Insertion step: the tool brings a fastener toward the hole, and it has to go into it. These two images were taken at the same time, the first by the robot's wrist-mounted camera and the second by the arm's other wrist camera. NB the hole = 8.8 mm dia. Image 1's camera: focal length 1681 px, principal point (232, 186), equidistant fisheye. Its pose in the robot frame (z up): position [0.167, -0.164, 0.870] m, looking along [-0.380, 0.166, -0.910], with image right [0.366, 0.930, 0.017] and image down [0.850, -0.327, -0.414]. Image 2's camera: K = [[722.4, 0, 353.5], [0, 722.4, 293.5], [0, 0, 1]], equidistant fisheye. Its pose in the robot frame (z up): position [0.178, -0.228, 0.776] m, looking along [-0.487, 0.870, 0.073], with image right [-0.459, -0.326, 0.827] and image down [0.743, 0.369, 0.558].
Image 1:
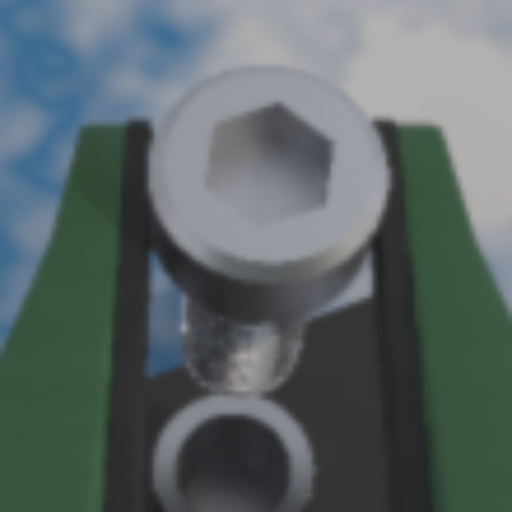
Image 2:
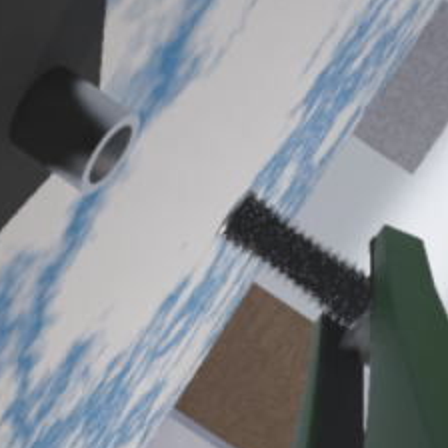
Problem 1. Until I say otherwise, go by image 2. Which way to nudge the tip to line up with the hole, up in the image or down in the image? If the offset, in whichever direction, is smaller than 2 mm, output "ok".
down
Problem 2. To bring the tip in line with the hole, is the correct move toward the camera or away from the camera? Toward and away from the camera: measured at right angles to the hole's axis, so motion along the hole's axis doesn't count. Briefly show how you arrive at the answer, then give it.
Image 2: tip at (233, 211), hole at (110, 154)
Image 1: tip at (239, 342), hole at (233, 469)
Let g be the gap along the axis, d the offset away from image 2's camera, and s the offset downward in image 2
s ≈ -2.7 mm
In image 2 it looks 16.8 mm out along the axis: 0.95 g + 0.31 d = 16.8
In image 1 it looks 8.4 mm out along the axis: 0.26 g + 0.78 d - 0.57 s = 8.4
Solving: g = 16.6 mm, d = 3.3 mm
So: toward
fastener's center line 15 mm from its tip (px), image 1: (253, 258)
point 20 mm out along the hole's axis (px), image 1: (238, 388)
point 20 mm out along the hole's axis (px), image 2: (240, 242)
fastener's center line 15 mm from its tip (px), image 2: (329, 280)
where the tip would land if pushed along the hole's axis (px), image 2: (129, 141)
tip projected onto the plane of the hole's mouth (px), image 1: (234, 414)
